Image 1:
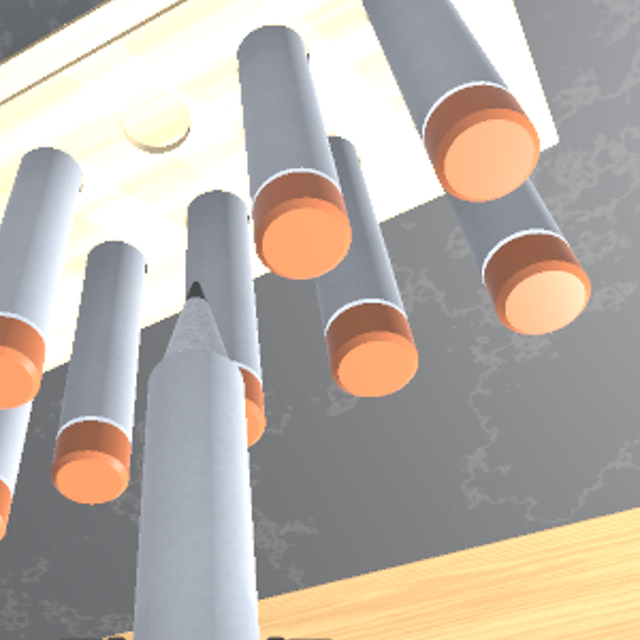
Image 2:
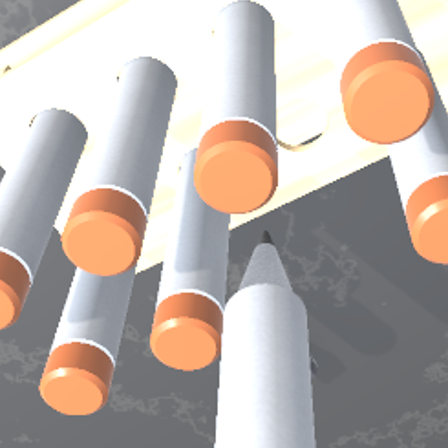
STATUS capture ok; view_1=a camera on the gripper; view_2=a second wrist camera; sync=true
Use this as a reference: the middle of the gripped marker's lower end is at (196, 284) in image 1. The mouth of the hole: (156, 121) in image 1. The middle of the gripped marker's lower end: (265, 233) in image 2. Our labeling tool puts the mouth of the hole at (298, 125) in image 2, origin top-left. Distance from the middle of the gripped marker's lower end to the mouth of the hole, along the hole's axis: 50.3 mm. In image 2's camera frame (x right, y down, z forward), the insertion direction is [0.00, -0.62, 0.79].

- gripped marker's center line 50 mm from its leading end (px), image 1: (196, 544)
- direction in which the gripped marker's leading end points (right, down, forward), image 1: [0.00, -0.63, 0.78]
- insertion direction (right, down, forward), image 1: [0.00, -0.62, 0.78]
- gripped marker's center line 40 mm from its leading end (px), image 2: (265, 392)
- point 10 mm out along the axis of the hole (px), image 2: (300, 145)
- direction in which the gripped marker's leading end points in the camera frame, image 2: [0.00, -0.61, 0.79]
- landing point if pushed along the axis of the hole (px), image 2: (265, 110)
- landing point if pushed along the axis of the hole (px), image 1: (196, 139)
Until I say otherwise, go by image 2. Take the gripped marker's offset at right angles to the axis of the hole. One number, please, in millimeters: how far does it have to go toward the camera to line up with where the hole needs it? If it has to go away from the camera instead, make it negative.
-4 mm
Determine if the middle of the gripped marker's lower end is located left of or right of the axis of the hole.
left
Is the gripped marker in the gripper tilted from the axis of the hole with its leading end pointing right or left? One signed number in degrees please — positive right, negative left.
0.0
